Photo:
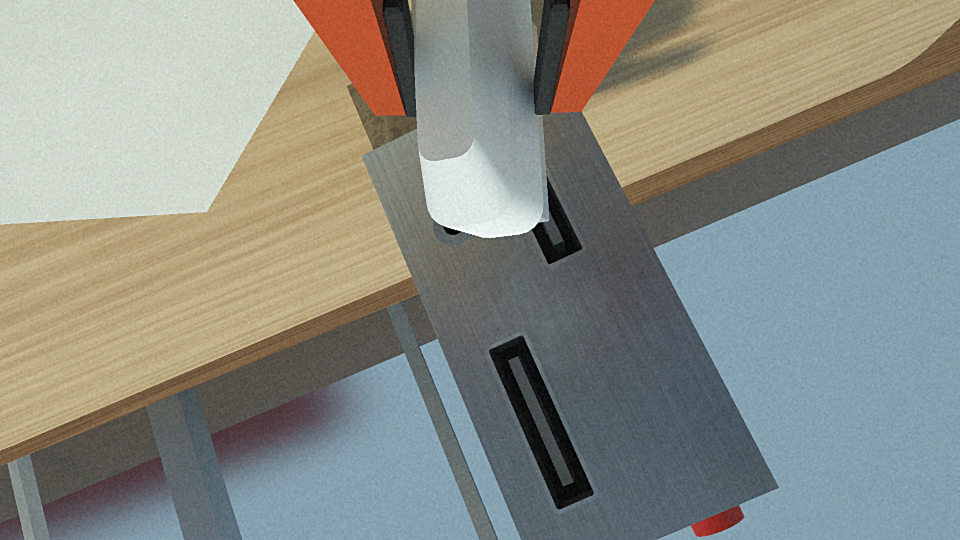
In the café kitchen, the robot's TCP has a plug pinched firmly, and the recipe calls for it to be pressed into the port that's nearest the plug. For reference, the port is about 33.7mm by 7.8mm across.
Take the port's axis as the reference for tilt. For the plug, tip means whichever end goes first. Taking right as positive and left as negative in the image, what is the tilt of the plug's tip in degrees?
15°
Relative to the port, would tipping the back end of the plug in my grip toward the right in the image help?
Yes
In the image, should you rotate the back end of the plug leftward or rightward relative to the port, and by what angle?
Rightward, 15°
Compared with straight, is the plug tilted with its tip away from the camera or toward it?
It's tilted with its tip away from the camera.
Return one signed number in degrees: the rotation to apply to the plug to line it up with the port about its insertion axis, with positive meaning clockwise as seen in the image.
-22
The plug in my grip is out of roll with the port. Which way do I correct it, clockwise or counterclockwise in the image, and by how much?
Counterclockwise, by 22°.
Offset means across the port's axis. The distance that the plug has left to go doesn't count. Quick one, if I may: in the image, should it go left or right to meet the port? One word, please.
left
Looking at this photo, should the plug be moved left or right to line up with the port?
It should be moved left.
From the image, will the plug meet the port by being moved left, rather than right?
Yes
